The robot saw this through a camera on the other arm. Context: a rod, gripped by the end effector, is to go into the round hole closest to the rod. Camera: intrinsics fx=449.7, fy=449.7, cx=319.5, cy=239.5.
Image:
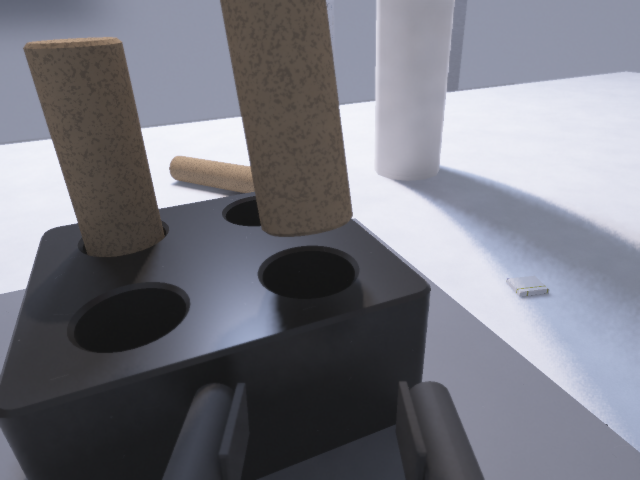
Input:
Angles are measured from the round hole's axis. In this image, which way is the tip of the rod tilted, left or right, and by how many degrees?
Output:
Right, 5.7 degrees
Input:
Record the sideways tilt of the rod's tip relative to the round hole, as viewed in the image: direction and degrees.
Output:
Right, 5.7°
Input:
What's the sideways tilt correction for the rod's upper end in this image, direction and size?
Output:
Right, 5.7°
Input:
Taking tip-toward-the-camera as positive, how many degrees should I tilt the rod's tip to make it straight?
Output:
-12.4 degrees
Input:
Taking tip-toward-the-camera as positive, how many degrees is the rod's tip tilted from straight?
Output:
12.4 degrees
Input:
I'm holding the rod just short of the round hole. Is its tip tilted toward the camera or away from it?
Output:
Toward the camera.
